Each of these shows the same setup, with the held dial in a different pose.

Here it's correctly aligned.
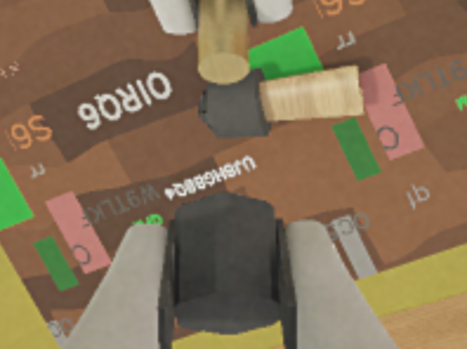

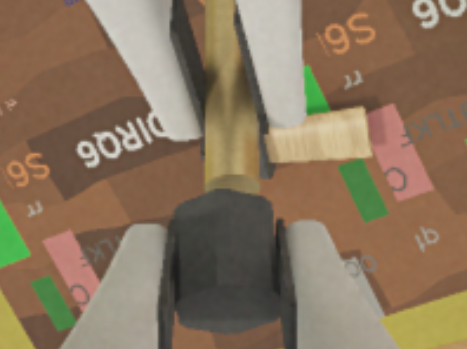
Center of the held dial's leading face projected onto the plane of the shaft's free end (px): (223, 186)
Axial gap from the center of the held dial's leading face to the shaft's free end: 0.5 cm

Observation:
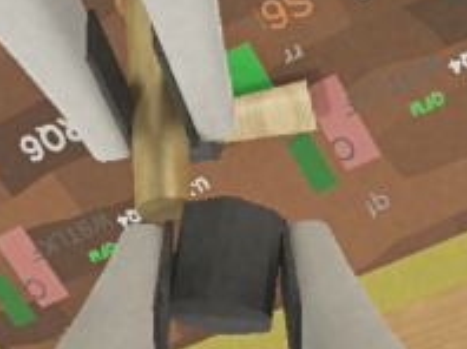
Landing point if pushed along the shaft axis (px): (232, 203)
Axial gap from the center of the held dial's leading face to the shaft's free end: 0.2 cm

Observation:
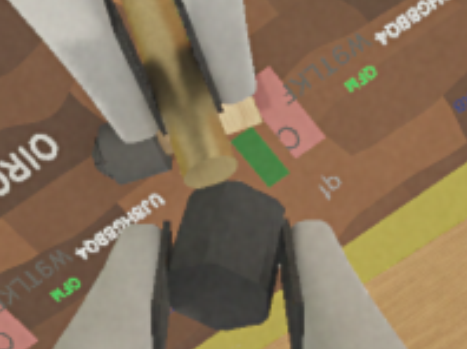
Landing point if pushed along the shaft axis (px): (223, 177)
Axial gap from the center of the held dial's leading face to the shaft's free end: 0.6 cm

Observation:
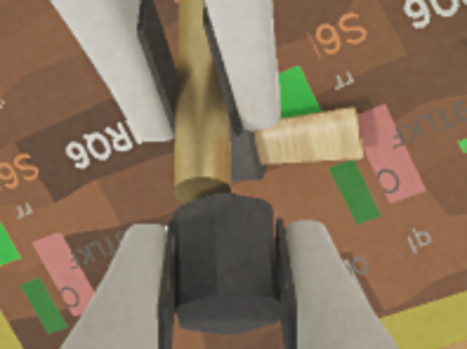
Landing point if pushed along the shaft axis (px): (223, 198)
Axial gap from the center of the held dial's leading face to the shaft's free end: 0.3 cm

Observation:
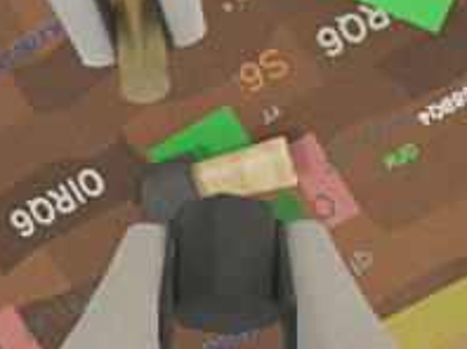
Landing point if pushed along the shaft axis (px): (199, 70)
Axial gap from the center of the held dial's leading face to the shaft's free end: 2.8 cm

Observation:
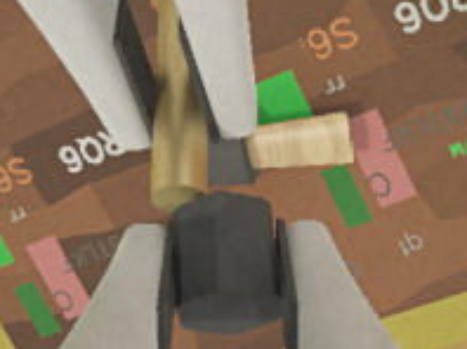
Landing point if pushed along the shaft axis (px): (222, 198)
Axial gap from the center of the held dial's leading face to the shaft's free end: 0.3 cm

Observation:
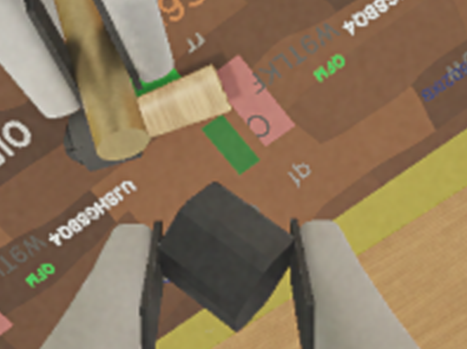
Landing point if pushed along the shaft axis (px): (154, 132)
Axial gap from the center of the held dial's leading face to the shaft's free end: 1.6 cm
